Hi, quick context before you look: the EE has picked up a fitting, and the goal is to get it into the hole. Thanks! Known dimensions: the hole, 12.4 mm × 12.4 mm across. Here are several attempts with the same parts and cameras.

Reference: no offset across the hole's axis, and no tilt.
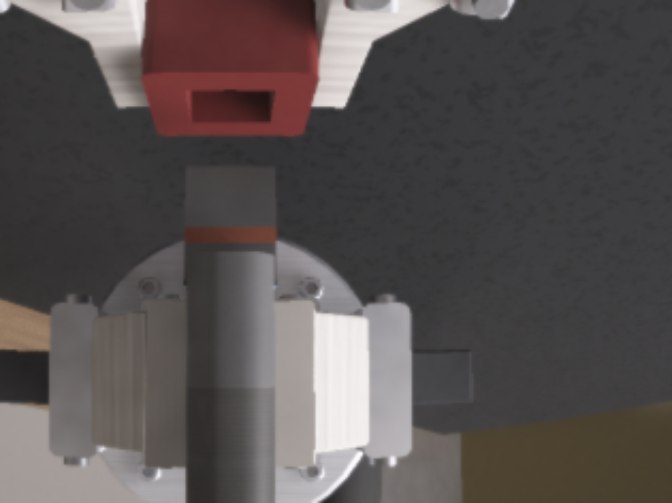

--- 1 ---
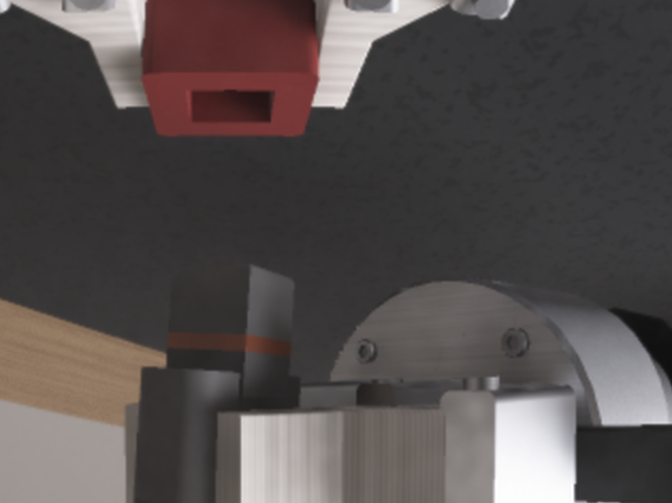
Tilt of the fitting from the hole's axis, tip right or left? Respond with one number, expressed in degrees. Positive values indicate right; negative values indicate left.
4
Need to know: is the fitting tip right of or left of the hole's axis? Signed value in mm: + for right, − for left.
0.6
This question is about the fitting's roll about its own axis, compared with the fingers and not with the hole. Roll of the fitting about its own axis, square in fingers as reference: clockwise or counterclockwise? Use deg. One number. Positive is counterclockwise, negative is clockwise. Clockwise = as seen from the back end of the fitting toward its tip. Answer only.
-22
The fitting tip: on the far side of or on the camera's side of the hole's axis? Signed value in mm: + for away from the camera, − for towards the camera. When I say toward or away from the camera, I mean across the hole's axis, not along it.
-1.9
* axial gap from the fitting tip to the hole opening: 24.8 mm

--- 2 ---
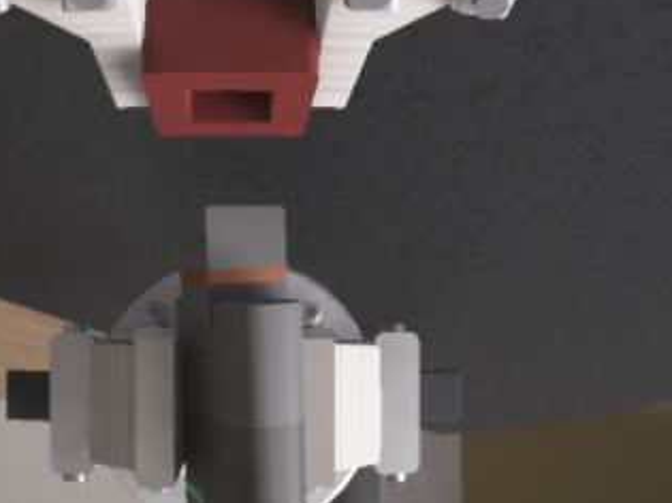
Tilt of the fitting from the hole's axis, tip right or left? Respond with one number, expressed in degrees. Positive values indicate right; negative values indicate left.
-2
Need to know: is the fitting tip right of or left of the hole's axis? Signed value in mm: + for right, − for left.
-0.1
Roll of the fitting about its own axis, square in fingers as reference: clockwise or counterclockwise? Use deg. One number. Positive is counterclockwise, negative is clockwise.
-22
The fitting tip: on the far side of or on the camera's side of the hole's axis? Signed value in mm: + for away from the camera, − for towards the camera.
4.3
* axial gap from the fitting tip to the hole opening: 14.4 mm

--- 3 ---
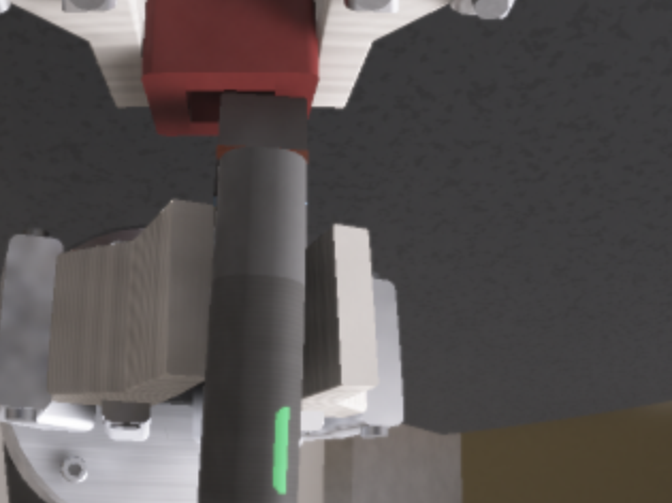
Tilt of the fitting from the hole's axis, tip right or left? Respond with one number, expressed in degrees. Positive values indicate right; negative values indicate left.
3
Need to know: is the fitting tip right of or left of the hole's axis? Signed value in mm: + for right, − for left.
4.6
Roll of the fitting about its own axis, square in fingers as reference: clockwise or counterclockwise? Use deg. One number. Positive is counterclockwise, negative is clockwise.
19
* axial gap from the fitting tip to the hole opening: 1.5 mm

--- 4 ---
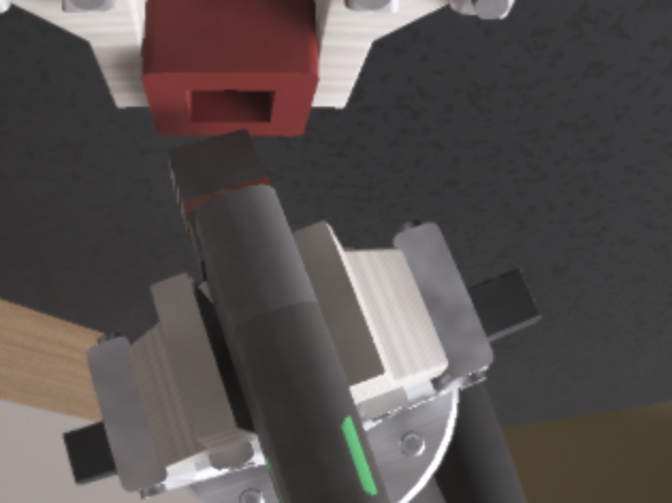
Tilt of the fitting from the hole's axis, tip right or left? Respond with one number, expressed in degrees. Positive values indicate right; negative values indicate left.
-17
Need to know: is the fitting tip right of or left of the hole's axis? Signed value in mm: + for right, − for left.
-3.2
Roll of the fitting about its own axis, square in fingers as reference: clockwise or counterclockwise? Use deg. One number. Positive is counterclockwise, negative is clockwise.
-10
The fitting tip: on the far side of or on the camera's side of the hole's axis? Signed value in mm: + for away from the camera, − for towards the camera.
4.0
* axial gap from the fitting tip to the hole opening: 6.7 mm

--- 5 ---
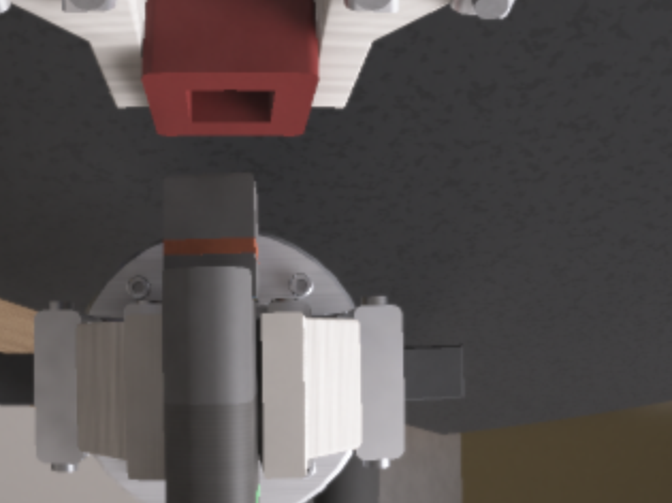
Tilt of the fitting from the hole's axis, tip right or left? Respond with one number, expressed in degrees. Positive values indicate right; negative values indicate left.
-1
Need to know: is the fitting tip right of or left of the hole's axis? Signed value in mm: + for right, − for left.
-2.5
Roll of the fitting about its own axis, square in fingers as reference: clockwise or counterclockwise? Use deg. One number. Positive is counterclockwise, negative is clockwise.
4
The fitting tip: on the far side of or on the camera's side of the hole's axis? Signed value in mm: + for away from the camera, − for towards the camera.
-1.0
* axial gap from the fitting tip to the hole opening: 12.1 mm
